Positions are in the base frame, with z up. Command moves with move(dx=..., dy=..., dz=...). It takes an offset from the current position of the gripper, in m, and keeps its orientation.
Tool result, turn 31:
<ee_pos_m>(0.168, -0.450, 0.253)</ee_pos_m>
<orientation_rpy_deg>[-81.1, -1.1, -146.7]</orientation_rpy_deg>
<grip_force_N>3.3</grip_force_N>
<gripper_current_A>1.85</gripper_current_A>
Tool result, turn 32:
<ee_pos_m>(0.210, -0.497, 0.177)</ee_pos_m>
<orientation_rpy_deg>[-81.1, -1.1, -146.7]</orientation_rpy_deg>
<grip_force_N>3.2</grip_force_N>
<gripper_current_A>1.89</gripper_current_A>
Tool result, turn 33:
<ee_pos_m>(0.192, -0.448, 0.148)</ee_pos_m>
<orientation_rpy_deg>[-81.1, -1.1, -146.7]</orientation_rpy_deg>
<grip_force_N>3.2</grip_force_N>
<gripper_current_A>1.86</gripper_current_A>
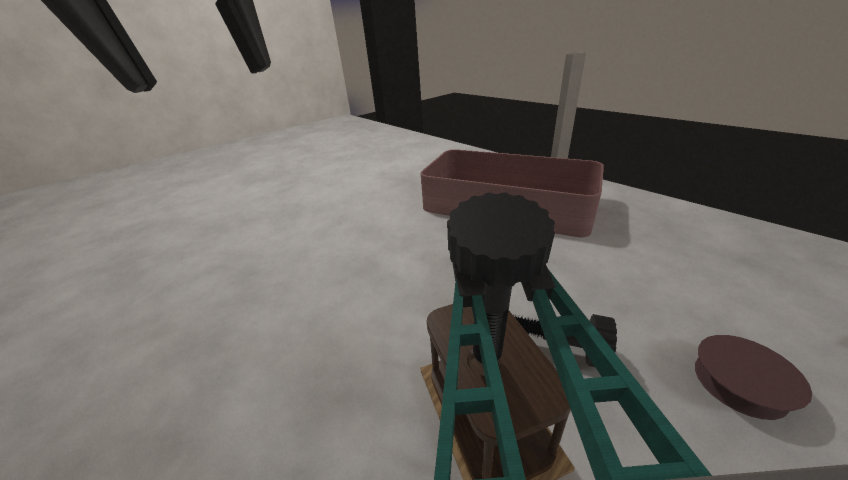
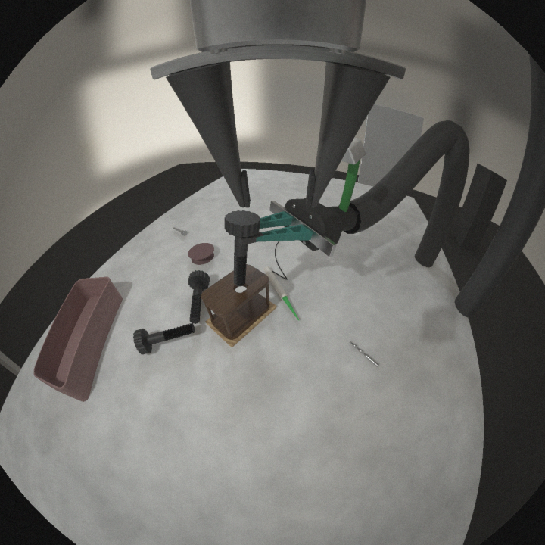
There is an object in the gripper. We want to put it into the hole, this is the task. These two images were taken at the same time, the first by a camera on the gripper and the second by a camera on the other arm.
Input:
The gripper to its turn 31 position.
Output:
move(dx=-0.024, dy=-0.002, dz=0.105)

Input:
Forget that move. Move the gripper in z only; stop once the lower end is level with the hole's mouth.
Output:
move(dx=0.000, dy=0.000, dz=-0.008)
